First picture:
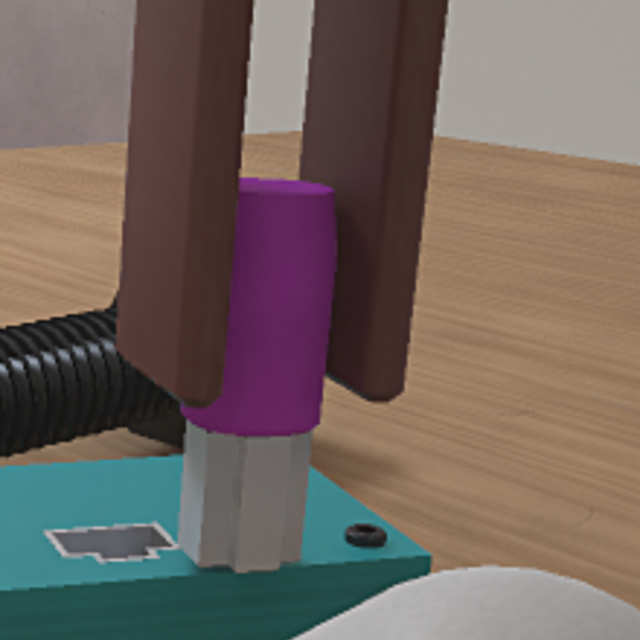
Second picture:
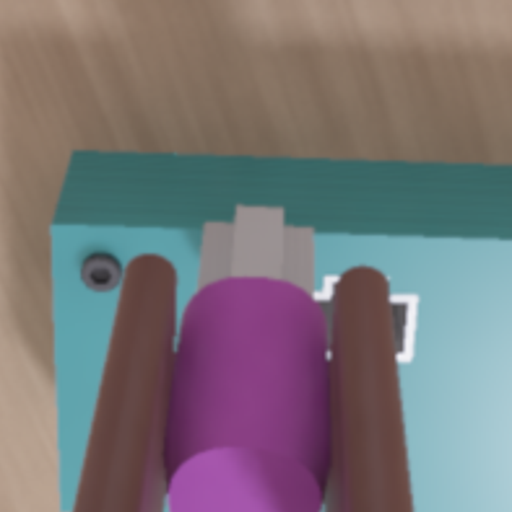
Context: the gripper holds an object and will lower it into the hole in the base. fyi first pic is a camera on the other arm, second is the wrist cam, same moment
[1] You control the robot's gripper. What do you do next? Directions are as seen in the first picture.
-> Shift the object 1.4 cm to the left and 0.6 cm away from the viewer. Then slide it straight in.
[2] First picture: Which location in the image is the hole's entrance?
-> (111, 540)
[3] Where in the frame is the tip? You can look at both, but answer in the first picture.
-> (238, 554)
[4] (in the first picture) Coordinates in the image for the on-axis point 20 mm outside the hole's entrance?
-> (118, 366)
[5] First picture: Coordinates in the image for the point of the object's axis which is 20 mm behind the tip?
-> (253, 373)
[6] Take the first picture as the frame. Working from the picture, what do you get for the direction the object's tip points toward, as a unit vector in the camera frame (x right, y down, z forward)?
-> [-0.05, 0.95, 0.31]
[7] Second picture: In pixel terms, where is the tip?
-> (257, 250)
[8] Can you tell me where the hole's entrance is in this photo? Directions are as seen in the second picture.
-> (353, 326)
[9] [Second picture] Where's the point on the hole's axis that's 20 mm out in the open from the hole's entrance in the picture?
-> (365, 442)
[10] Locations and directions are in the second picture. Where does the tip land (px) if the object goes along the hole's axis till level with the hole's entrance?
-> (257, 244)
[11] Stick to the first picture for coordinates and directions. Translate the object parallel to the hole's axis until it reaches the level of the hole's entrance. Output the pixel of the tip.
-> (237, 565)
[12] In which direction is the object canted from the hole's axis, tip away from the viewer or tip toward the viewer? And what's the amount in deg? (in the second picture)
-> 0 deg
